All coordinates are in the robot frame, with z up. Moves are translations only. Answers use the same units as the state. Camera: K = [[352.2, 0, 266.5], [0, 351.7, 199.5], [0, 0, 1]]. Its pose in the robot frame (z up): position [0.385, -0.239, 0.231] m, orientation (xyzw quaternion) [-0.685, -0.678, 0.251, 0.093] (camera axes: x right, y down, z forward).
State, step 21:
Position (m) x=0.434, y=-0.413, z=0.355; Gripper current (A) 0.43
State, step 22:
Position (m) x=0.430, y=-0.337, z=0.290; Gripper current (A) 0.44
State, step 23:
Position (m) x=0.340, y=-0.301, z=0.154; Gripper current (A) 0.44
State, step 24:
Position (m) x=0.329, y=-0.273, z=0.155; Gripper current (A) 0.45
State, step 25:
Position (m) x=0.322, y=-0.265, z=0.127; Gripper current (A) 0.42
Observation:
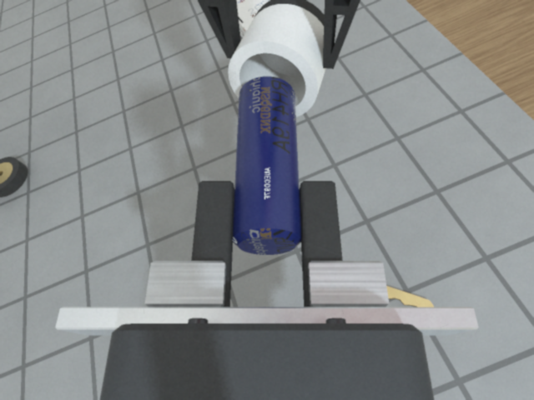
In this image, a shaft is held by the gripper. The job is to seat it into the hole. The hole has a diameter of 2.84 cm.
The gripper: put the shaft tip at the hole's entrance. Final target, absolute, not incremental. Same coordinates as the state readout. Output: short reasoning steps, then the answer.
Now at x=0.322, y=-0.265, z=0.127
Move by x=-0.003, y=0.002, z=0.002
x: 0.322 - 0.003 = 0.319
y: -0.265 + 0.002 = -0.263
z: 0.127 + 0.002 = 0.129
=> x=0.319, y=-0.263, z=0.129
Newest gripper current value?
0.42 A
